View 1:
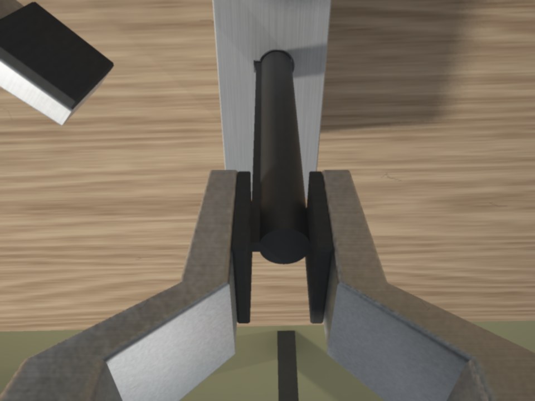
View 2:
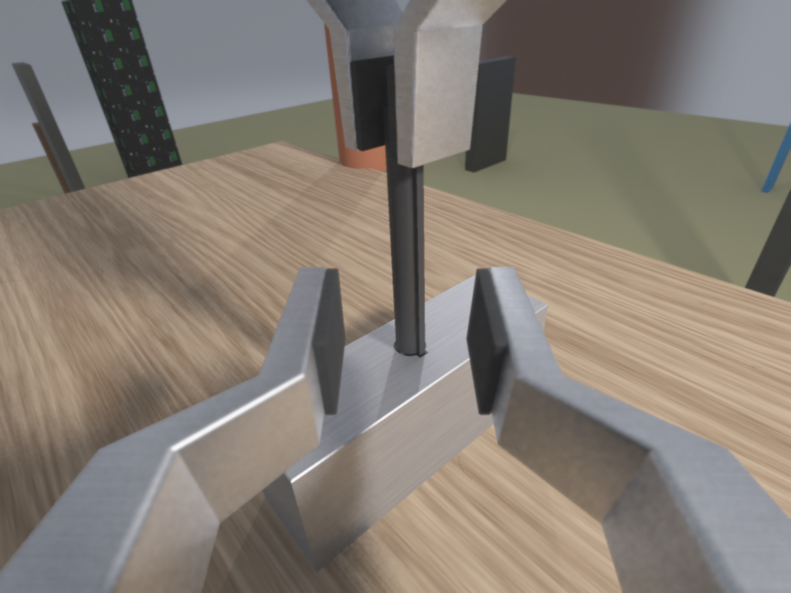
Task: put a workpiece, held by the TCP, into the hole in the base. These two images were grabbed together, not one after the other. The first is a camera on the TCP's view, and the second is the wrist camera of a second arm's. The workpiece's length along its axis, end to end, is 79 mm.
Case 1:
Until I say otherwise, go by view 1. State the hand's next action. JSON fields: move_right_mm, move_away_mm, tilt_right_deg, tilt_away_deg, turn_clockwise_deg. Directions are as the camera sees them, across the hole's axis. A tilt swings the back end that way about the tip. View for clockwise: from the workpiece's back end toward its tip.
{"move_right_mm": 0.0, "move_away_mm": 0.0, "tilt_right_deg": 0, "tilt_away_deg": 0, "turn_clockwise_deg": 0}

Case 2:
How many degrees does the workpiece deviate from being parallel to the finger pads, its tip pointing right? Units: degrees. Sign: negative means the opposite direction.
-0.2

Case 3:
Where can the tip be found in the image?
(276, 66)

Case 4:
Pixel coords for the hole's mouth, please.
(276, 66)

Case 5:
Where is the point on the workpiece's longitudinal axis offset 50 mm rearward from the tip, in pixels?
(280, 158)

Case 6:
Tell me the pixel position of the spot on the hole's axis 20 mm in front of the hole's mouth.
(277, 96)

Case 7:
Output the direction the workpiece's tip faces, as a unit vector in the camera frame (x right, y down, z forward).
[0.00, -0.65, 0.76]

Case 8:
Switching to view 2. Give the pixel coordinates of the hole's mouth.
(409, 345)

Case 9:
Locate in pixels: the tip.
(409, 344)

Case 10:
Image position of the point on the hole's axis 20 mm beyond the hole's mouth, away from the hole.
(408, 297)

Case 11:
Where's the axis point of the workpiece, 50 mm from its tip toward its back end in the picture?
(405, 211)

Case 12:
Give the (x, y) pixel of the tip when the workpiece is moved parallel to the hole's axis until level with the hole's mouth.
(409, 345)

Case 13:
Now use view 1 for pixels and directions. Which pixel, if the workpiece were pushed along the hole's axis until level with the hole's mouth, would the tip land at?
(276, 66)

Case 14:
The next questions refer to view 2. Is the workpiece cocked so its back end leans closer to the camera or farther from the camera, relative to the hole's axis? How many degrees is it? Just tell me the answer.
farther, 0.1°
